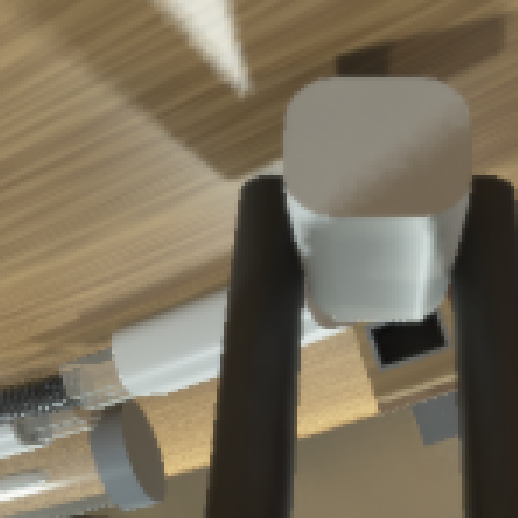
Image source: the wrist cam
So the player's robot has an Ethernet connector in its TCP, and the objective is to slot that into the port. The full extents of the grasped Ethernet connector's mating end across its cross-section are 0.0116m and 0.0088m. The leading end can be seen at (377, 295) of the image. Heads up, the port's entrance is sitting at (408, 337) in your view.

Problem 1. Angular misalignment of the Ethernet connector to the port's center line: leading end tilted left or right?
left

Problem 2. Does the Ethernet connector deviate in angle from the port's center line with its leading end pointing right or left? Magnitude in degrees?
6° left

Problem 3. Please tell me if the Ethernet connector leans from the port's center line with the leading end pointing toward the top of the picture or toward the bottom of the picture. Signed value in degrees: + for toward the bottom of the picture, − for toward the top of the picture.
7

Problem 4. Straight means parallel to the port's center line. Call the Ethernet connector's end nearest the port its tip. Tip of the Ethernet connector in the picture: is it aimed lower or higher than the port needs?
lower

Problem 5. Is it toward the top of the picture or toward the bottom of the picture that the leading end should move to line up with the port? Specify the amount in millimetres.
1.4 mm down

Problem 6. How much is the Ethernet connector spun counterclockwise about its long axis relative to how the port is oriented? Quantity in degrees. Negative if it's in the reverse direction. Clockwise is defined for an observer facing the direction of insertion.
-18

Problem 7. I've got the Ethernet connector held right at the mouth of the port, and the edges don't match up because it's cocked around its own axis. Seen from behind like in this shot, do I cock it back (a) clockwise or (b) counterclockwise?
b
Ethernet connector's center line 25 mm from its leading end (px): (377, 244)

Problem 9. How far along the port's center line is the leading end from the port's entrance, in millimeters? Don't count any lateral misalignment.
Hard to tell when looking along the axis: roughly 50 to 71 mm. A look from the side would help.
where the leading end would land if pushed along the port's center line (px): (408, 329)
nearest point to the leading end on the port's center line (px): (377, 306)
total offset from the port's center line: 1.4 mm
